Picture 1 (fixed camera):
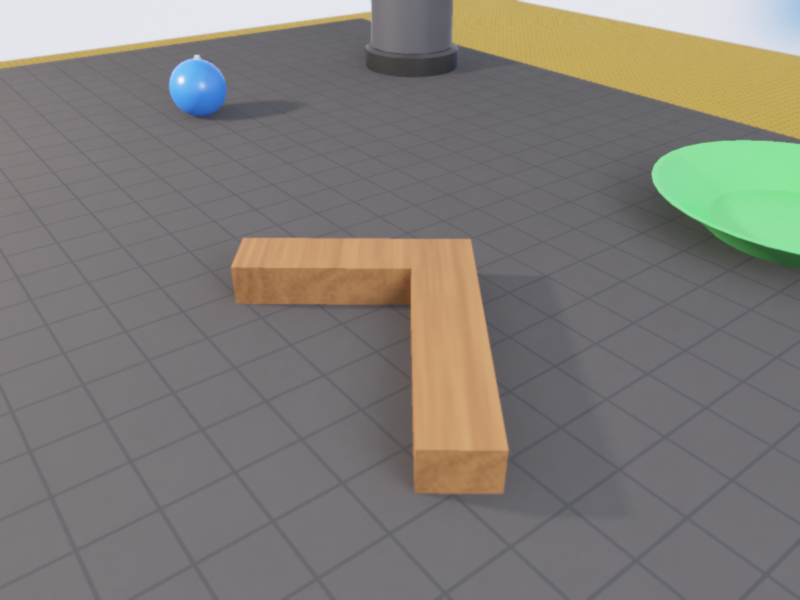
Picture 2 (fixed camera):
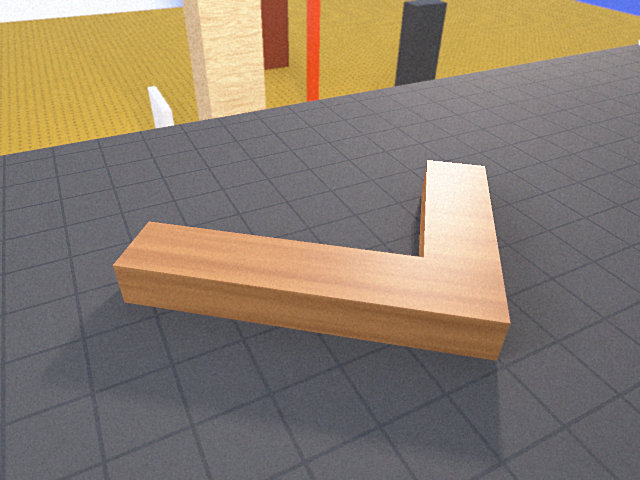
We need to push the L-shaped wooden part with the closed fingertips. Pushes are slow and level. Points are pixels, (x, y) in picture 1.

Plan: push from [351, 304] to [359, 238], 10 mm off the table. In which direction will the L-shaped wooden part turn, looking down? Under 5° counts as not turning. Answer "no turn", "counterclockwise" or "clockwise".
clockwise
